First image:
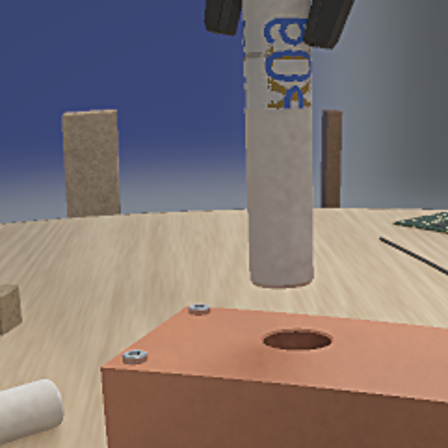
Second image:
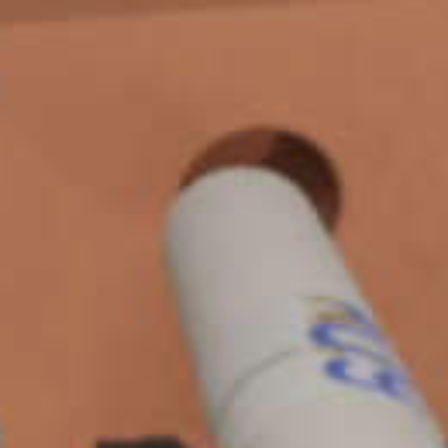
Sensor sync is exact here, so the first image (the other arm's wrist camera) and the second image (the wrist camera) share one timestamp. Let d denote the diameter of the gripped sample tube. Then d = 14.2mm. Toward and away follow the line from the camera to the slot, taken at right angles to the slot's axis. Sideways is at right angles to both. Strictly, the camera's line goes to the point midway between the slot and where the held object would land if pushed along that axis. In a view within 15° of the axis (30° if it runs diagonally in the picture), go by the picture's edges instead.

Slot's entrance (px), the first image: (297, 339)
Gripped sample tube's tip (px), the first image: (281, 282)
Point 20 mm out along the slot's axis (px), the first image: (298, 252)
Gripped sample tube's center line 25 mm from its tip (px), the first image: (279, 171)
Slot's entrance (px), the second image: (260, 206)
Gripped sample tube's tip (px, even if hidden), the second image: (238, 238)
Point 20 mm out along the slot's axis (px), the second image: (296, 270)
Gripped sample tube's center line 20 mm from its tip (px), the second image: (266, 305)
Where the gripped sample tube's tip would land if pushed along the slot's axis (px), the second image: (219, 199)
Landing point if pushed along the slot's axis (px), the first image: (281, 336)

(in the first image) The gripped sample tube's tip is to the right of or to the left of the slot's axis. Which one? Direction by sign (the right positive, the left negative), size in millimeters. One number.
-3.5

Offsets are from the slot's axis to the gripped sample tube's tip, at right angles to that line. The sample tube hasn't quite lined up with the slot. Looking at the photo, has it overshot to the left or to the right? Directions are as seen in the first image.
It has overshot to the left.

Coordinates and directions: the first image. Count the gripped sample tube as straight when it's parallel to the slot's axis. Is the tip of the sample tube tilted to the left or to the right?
The tip is tilted to the right.

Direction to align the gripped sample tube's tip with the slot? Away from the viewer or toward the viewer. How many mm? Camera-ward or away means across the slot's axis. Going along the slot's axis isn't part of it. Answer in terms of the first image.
2.0 mm toward

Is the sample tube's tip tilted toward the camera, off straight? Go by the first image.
Yes.

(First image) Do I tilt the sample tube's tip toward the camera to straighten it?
No.

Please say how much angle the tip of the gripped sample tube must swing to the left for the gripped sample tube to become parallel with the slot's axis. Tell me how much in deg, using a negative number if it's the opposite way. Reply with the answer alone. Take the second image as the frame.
1
